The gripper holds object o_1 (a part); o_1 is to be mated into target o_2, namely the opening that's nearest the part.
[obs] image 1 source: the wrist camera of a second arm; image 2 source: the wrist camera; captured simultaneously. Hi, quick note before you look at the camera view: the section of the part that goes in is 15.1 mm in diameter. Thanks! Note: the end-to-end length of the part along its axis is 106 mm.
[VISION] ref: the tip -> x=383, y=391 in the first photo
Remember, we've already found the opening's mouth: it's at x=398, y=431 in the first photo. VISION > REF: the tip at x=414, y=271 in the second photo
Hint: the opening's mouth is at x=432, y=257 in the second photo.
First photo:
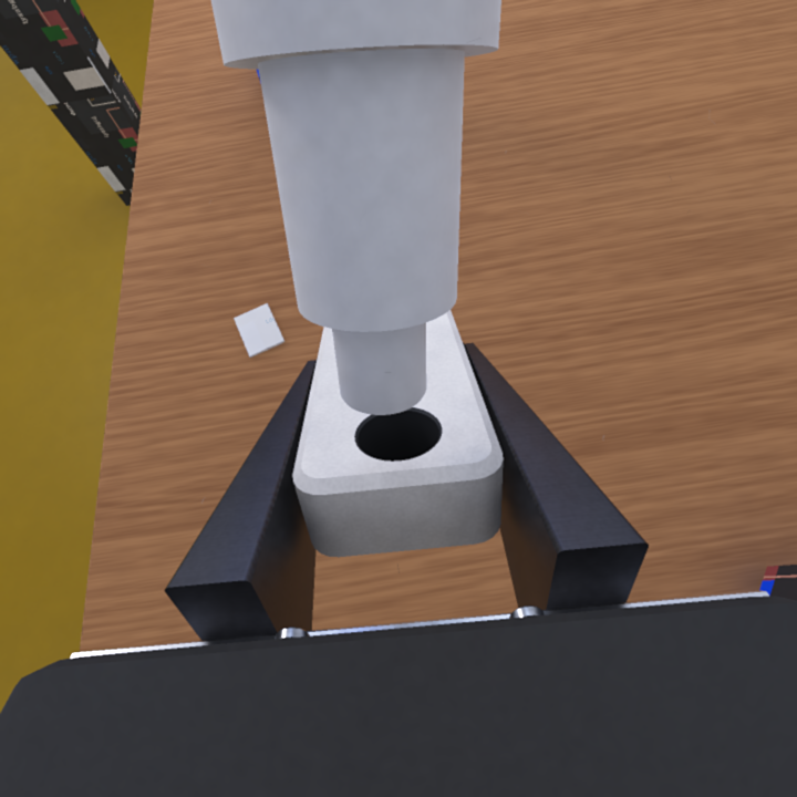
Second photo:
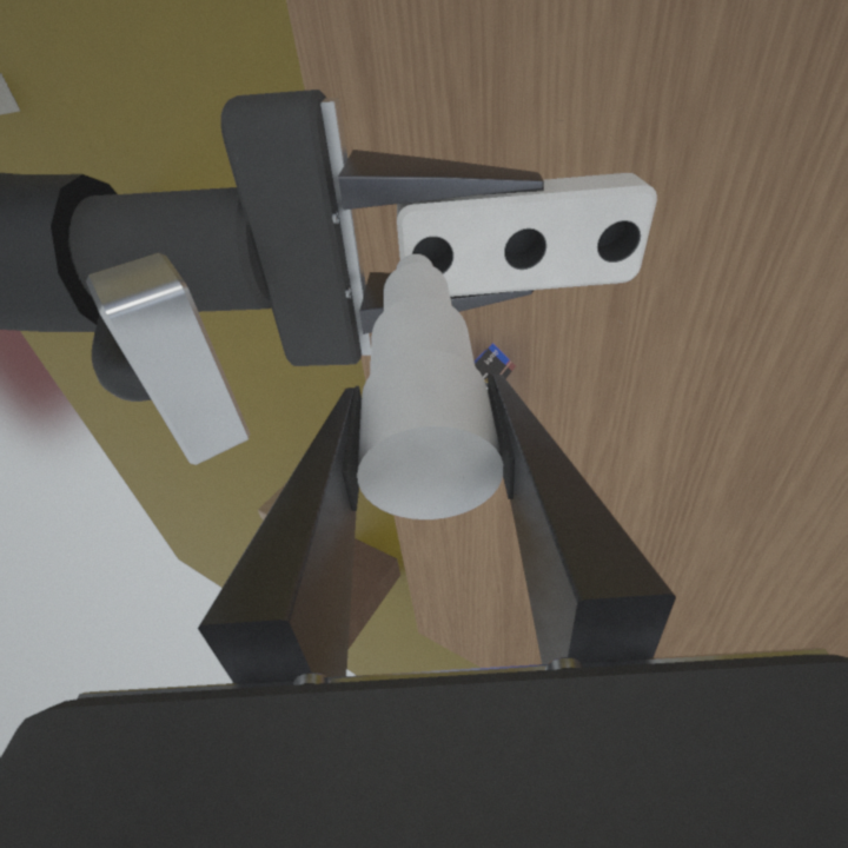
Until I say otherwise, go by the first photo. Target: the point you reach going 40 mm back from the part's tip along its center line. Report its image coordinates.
x=366, y=130
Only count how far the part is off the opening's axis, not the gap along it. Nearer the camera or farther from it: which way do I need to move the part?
Farther from it.
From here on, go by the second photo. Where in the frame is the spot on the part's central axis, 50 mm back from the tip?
x=420, y=344
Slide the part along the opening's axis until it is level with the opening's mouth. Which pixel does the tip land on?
x=413, y=255
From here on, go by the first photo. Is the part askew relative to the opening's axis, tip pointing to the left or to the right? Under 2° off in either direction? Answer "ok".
left
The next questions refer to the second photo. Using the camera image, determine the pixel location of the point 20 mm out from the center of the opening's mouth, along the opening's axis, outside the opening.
x=435, y=277
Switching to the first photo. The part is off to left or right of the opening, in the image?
Left
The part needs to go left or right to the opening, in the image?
Right
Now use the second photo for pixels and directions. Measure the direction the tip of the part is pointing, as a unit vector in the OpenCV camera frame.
[-0.04, -0.70, 0.72]
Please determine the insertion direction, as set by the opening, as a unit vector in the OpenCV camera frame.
[-0.03, -0.65, 0.76]
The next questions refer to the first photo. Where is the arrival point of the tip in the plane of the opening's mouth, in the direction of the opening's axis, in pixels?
x=392, y=458
